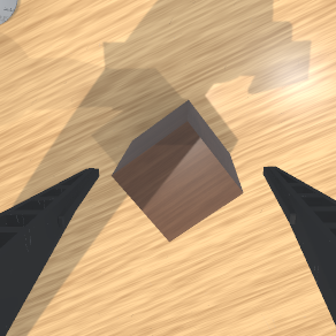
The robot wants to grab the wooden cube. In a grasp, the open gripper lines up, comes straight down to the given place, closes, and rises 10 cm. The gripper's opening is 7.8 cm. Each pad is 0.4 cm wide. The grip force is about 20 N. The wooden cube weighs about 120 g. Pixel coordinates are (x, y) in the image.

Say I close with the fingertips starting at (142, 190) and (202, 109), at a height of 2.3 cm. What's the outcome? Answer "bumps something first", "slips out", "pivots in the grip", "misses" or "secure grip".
secure grip
